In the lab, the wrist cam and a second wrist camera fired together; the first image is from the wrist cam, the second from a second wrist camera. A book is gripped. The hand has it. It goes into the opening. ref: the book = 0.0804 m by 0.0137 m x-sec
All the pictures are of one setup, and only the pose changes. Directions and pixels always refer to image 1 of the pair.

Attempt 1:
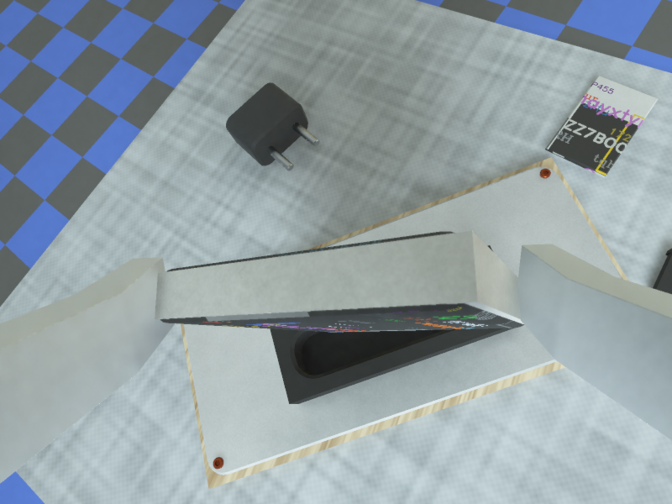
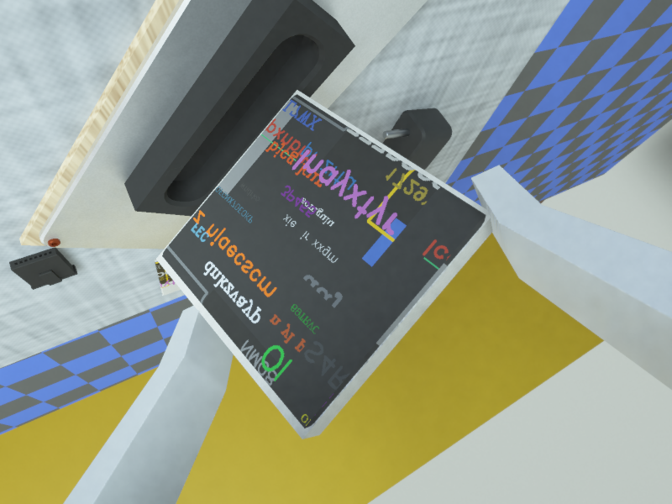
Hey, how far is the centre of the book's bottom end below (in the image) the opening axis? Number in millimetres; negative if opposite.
-1

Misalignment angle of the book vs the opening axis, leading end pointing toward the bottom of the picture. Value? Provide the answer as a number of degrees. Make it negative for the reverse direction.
-6

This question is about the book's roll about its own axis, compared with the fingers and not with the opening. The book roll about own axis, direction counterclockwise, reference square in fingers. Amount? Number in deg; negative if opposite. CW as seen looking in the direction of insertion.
-2

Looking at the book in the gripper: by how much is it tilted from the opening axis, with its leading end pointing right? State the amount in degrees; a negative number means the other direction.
19
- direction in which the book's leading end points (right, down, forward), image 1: [0.50, 0.19, 0.84]

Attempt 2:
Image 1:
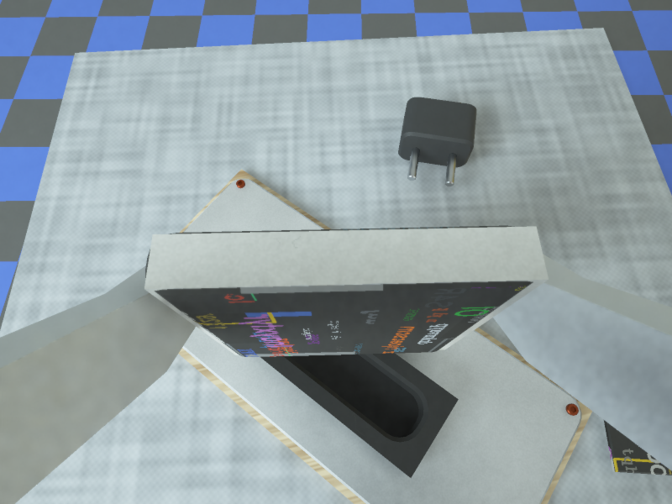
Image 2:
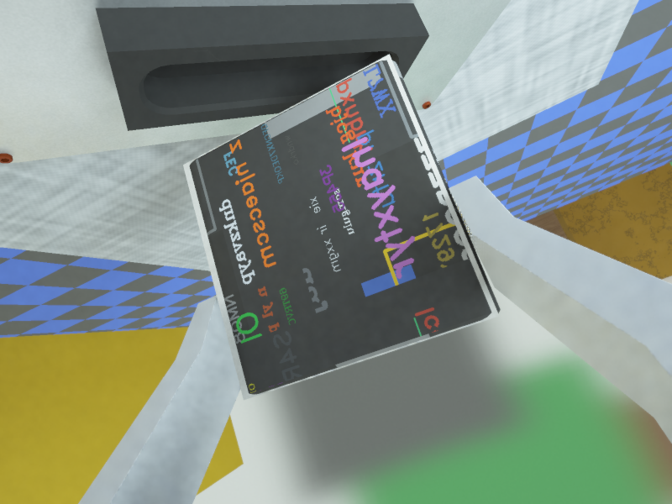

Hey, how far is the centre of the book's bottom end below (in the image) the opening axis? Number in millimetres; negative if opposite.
-5

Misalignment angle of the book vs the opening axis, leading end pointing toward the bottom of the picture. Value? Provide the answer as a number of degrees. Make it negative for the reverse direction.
0

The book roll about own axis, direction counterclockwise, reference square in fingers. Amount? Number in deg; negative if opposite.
0

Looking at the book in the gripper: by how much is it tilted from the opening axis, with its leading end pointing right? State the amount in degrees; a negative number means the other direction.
-1
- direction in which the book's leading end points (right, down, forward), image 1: [-0.01, 0.38, 0.92]

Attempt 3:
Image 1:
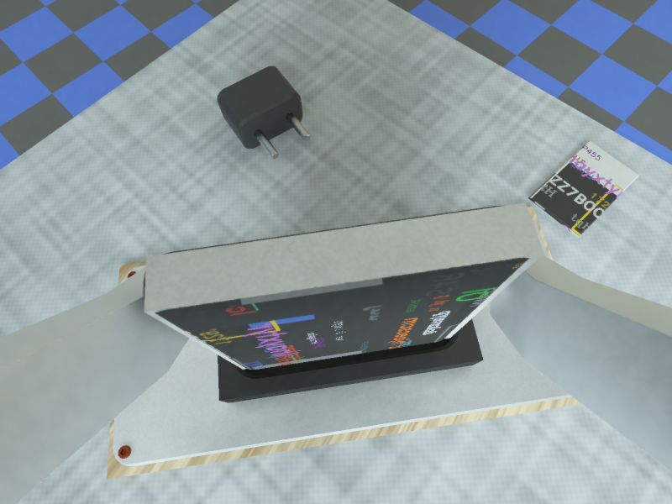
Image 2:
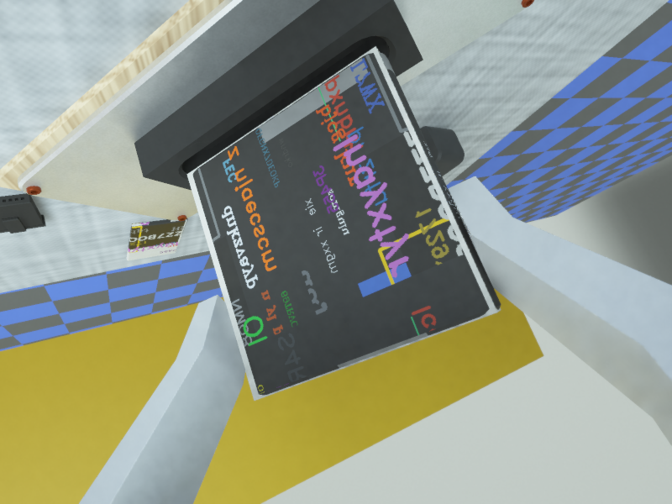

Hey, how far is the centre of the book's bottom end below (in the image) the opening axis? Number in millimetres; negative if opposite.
1

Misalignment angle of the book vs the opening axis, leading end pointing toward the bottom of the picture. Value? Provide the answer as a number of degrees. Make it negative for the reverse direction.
0

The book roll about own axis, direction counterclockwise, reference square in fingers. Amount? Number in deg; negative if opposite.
7

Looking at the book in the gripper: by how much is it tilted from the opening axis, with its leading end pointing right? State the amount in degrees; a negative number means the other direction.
0
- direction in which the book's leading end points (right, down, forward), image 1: [0.02, 0.39, 0.92]

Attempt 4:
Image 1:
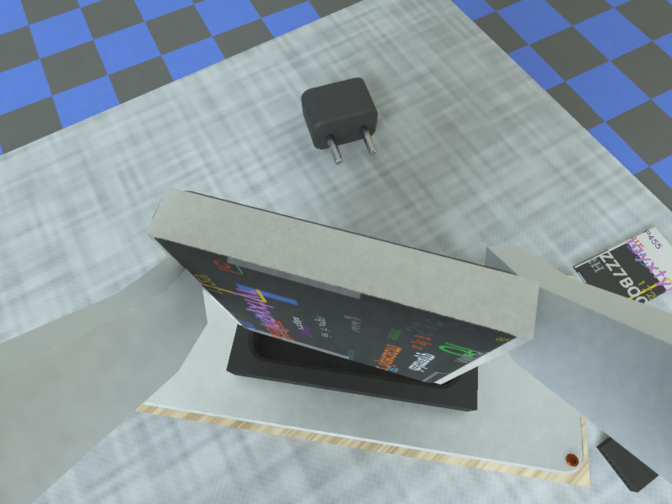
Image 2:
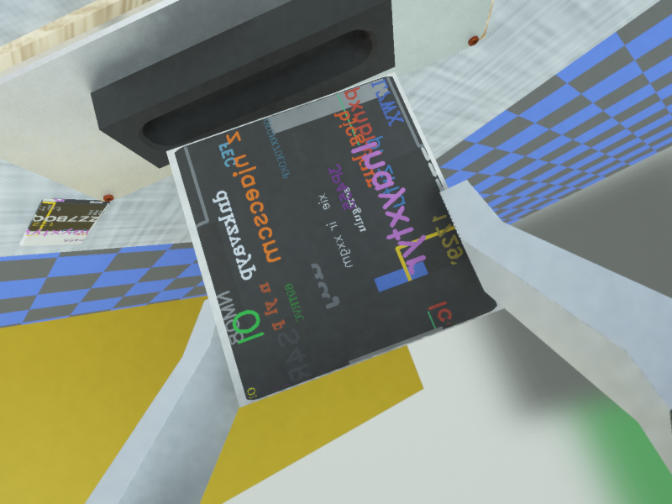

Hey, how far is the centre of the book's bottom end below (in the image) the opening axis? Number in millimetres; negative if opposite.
-1

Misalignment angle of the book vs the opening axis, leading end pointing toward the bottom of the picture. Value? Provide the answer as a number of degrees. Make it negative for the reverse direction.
0

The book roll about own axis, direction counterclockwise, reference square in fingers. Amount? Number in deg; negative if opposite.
-18

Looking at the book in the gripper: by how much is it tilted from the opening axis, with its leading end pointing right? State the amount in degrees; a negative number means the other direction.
0
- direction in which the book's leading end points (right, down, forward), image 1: [0.02, 0.39, 0.92]

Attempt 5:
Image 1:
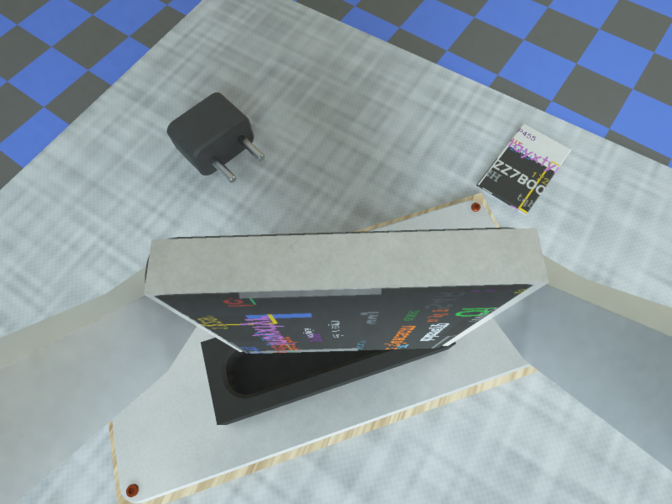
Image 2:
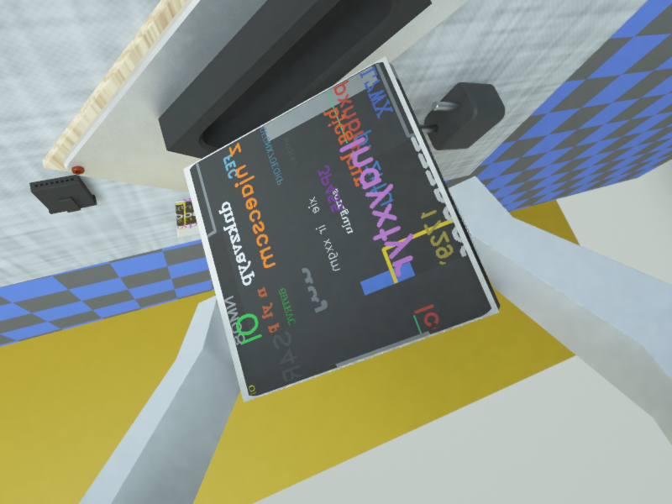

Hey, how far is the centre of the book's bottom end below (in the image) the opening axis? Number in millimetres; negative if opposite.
-1

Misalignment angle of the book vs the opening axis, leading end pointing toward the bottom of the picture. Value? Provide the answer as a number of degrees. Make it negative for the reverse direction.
-1

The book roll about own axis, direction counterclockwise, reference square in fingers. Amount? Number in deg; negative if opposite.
0

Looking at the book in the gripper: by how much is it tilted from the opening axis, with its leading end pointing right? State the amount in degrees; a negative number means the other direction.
0
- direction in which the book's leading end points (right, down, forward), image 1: [0.01, 0.36, 0.93]
